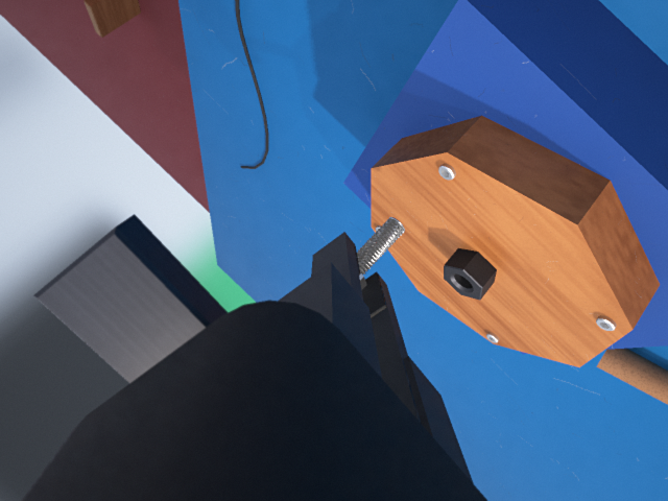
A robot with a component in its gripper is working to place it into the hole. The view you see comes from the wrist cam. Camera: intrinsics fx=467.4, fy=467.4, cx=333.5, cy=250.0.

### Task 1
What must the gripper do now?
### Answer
Tilt the component's back end 5 deg toward the viewer, pivoting on its leading end. Move the component 33.0 mm to the right and 14.1 mm away from the viewer. Then guide it straight in.
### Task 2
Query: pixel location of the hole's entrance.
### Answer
(461, 283)
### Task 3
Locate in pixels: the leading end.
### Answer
(397, 224)
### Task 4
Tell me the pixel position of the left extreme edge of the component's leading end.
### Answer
(389, 217)
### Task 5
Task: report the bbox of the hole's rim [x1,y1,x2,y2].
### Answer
[452, 275, 470, 290]
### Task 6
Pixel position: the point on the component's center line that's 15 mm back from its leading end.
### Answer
(370, 252)
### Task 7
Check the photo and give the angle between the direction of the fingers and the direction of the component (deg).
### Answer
63 deg
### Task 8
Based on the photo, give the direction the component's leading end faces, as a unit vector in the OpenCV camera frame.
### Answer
[0.68, -0.70, 0.24]
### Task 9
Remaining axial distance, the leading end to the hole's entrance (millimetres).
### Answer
5.2 mm
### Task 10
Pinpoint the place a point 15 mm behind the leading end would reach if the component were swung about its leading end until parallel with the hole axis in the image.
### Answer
(372, 251)
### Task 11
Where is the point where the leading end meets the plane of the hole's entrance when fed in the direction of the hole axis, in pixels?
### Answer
(405, 215)
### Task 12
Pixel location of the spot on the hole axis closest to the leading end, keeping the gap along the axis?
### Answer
(454, 292)
